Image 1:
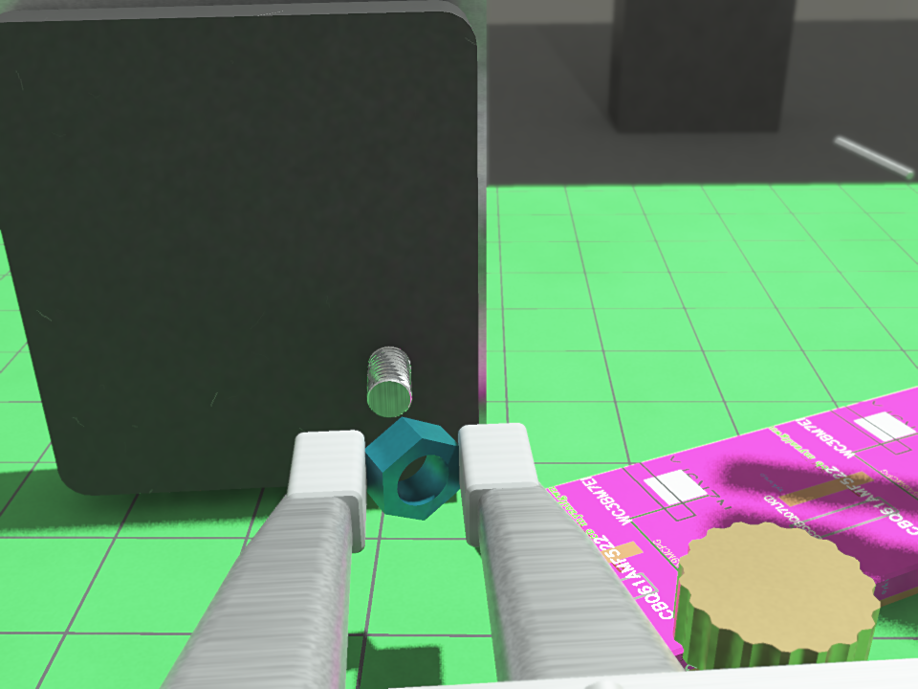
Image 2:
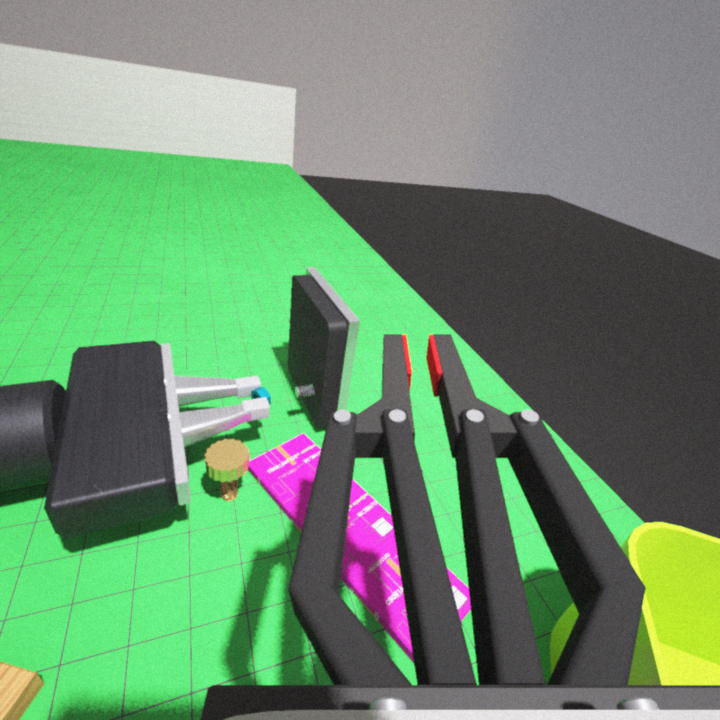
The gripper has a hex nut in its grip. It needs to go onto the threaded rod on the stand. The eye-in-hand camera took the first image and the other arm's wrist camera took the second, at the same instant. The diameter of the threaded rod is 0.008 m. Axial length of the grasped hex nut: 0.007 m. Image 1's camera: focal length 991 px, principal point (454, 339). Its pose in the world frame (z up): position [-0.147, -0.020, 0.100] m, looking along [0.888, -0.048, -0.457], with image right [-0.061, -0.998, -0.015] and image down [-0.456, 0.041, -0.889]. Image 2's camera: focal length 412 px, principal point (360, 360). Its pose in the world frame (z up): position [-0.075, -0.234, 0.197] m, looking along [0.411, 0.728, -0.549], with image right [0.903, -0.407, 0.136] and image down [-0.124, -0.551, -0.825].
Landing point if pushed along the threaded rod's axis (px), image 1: (400, 383)
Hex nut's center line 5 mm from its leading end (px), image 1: (417, 474)

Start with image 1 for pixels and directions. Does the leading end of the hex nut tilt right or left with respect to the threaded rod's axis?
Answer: Left

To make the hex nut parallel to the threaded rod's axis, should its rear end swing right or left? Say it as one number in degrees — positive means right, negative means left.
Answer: -25.6

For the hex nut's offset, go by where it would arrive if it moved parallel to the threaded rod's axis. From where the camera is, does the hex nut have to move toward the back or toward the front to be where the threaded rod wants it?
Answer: back

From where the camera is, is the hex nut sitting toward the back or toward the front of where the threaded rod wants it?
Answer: front
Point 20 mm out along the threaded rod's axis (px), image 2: (268, 396)
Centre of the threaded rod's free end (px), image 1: (389, 399)
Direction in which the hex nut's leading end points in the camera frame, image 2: [0.64, -0.36, 0.68]
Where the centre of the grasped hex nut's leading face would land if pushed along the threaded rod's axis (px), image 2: (297, 390)
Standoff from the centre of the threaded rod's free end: 22.6 mm
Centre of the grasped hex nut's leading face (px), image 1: (402, 457)
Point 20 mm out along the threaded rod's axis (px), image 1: (389, 464)
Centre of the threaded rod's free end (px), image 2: (296, 392)
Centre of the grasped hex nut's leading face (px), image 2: (265, 395)

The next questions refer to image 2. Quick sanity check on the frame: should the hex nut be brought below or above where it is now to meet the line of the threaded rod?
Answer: Below

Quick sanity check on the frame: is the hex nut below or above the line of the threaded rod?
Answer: Above
